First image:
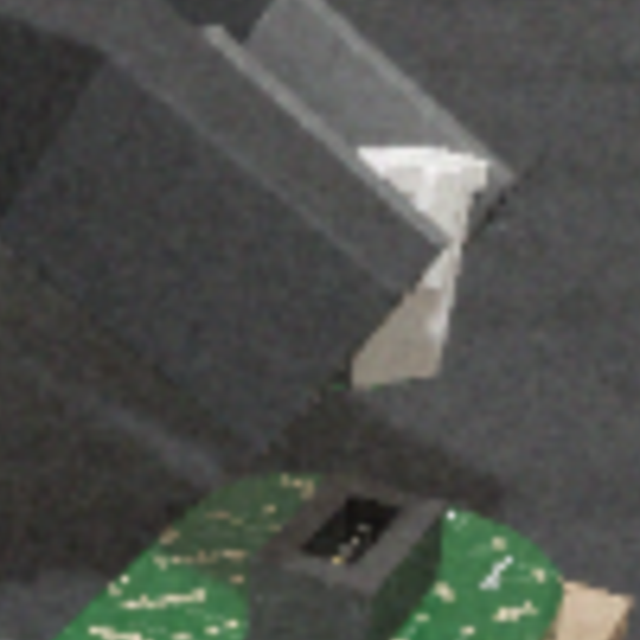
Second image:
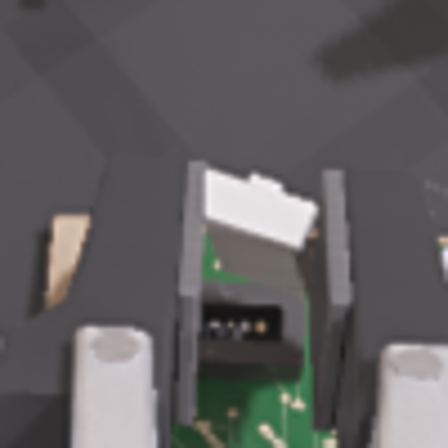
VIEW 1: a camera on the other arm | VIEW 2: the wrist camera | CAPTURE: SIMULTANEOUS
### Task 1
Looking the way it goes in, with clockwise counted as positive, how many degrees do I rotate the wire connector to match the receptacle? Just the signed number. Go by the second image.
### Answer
-20
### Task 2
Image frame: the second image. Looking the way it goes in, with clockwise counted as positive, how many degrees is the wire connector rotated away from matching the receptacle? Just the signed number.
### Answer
+20
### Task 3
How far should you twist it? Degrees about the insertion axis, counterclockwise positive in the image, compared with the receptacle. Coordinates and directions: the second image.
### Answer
+20
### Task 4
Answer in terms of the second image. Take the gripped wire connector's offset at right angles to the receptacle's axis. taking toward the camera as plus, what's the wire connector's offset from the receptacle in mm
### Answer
-2 mm
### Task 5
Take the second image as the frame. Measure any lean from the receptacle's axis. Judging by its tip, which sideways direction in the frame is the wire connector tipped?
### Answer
Right
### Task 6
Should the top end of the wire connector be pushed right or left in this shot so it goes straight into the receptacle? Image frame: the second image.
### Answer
Right.
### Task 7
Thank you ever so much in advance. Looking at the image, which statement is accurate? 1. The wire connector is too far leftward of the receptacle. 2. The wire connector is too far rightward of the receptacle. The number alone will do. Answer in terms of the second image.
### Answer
2
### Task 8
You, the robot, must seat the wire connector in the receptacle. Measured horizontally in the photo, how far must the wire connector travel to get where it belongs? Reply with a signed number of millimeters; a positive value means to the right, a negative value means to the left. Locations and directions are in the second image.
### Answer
-3 mm
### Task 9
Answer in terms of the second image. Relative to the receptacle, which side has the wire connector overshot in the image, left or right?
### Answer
Right
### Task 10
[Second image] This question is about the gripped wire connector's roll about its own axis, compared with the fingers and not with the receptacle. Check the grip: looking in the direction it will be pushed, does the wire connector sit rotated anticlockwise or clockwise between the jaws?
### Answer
It sits rotated clockwise between the jaws.
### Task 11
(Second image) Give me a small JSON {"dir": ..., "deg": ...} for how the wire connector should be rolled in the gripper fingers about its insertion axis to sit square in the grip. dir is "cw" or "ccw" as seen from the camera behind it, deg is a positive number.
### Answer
{"dir": "ccw", "deg": 20}
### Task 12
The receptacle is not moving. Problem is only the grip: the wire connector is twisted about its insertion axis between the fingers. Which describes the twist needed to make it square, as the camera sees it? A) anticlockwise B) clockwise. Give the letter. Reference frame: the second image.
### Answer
A
